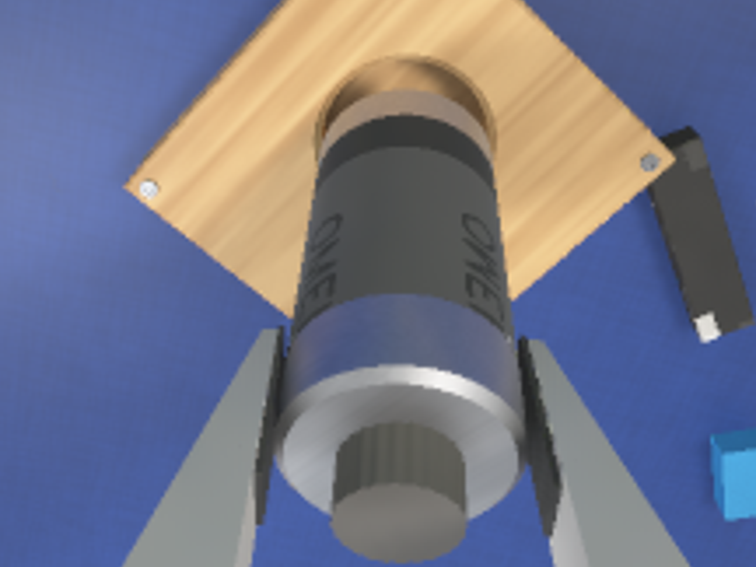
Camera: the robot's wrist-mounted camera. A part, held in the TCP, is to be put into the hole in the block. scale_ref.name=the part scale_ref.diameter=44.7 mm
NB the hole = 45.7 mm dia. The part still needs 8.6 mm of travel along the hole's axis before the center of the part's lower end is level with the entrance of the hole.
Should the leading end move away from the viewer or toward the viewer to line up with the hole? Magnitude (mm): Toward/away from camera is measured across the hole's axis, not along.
toward, 1 mm
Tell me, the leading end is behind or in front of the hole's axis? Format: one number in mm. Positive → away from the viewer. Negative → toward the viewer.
+1
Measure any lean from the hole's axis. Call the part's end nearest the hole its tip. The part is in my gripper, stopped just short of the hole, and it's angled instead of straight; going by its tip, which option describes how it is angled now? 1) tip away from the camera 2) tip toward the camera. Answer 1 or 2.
2
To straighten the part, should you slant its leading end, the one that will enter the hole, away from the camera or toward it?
away
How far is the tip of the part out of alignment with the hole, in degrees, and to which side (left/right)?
3 degrees, right
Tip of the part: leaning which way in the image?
Right
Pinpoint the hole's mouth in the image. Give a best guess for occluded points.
[405, 144]
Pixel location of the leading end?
[405, 160]
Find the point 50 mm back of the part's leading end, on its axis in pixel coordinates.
[402, 288]
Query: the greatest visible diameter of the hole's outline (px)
169 px
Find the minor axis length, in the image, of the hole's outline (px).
158 px
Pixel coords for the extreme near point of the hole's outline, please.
[397, 62]
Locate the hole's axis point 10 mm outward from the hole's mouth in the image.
[406, 157]
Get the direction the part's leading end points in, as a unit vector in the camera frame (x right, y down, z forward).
[0.05, -0.60, 0.80]
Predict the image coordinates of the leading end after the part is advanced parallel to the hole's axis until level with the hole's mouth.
[404, 149]
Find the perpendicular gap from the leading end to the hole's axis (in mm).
1 mm
